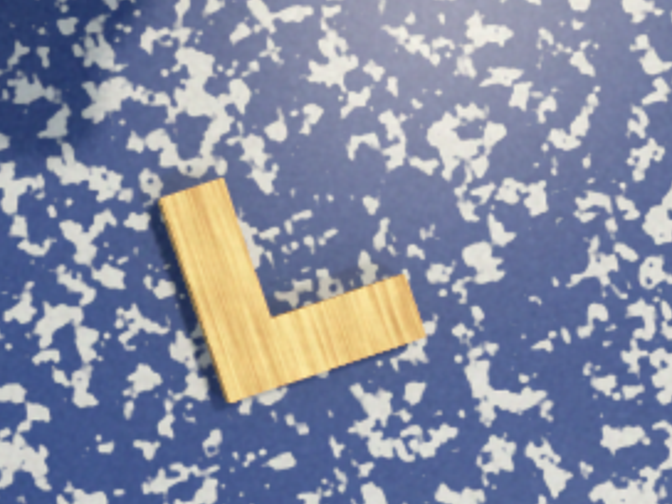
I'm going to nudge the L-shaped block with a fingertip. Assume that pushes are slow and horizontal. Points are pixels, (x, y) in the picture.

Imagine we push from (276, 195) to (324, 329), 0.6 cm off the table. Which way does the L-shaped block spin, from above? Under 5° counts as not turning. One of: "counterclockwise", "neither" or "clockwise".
clockwise
